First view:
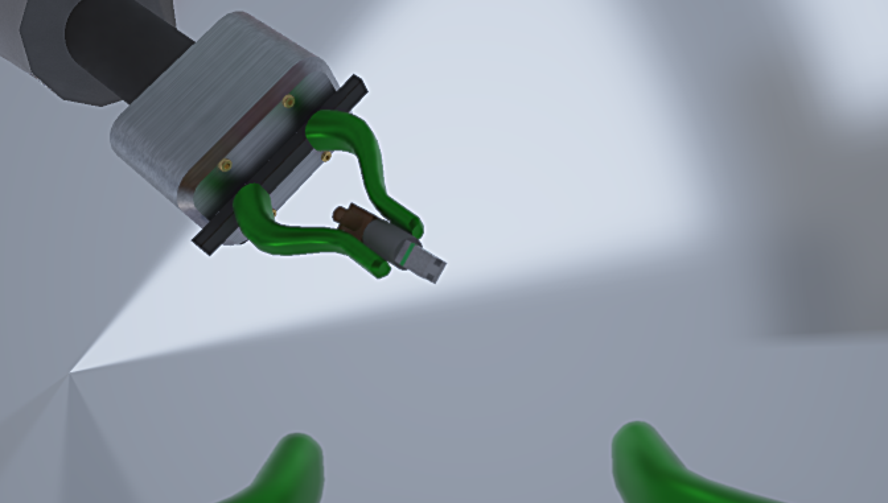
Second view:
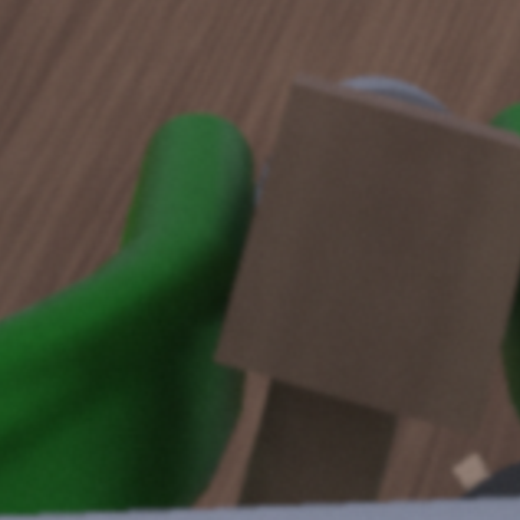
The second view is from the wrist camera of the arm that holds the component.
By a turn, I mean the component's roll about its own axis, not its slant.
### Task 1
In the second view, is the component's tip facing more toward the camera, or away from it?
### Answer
Away

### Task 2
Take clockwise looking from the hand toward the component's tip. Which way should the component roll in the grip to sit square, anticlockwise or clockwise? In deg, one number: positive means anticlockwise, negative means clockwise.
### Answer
17

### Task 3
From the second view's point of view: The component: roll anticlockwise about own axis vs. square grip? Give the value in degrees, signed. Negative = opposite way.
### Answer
-17

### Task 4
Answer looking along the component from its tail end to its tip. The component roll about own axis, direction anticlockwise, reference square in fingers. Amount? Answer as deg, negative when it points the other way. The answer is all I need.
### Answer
-17

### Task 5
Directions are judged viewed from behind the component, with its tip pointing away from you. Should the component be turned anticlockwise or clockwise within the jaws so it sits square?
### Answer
Anticlockwise

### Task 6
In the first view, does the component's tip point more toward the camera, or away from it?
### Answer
Toward
